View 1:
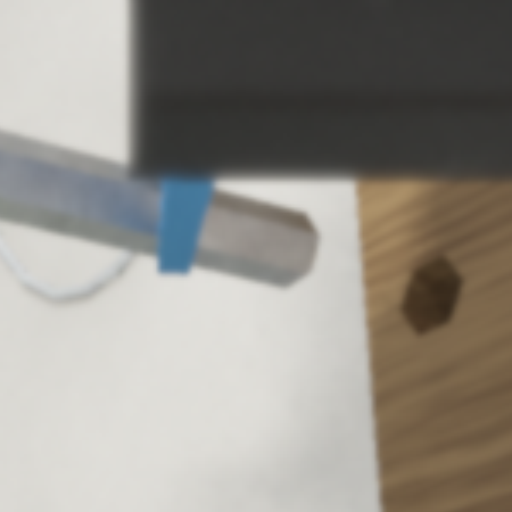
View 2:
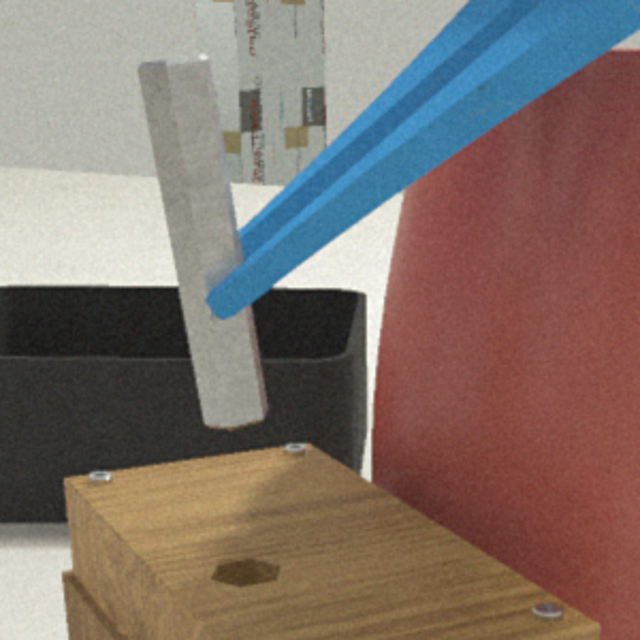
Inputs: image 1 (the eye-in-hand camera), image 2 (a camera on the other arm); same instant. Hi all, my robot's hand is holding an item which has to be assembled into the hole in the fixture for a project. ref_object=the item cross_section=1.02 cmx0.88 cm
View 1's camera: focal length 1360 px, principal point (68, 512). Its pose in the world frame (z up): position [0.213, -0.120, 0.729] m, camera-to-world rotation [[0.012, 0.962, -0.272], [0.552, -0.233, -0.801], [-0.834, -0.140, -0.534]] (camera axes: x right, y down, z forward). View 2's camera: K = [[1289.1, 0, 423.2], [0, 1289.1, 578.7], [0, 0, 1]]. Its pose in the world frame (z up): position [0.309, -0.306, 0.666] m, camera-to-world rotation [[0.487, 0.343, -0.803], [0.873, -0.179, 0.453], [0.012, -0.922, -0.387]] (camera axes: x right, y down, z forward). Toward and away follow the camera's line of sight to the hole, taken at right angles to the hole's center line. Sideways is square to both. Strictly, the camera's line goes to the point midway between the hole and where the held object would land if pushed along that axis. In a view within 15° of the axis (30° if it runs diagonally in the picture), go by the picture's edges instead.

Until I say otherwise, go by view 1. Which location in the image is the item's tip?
(300, 252)

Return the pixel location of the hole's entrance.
(430, 295)

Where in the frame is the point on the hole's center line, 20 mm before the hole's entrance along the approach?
(327, 261)

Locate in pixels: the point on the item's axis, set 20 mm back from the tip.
(168, 218)

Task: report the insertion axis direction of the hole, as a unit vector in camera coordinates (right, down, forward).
[0.83, 0.14, 0.53]

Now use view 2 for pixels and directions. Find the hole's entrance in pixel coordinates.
(246, 572)

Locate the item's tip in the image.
(237, 420)

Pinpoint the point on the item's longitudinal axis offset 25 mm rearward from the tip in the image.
(207, 252)

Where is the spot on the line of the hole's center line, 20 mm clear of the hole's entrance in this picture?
(240, 450)

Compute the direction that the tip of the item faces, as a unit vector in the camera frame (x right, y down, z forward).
[0.11, 0.90, 0.42]

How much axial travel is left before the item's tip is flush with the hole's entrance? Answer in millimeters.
25 mm

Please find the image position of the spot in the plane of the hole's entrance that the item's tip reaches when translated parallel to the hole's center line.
(244, 572)

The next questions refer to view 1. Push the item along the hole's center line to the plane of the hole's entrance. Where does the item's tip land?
(429, 294)

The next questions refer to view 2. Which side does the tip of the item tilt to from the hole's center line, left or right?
right

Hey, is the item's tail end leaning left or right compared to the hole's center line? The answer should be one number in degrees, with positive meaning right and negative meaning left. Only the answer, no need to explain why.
-7

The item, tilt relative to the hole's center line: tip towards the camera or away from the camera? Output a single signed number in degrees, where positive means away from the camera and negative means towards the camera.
1

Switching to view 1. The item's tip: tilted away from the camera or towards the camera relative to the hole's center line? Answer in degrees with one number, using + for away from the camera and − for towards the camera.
-7

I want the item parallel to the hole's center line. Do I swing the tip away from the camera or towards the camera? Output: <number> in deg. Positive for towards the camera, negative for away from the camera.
-7
